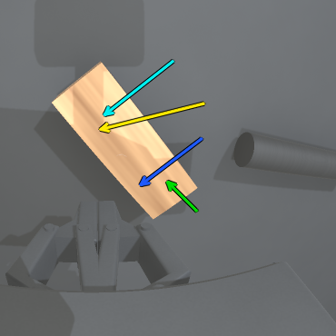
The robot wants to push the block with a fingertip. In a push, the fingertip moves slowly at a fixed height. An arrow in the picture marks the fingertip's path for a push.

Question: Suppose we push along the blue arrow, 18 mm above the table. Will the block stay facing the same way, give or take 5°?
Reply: No

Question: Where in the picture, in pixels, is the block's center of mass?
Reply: (128, 142)

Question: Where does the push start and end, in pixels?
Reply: From (201, 138) to (141, 184)
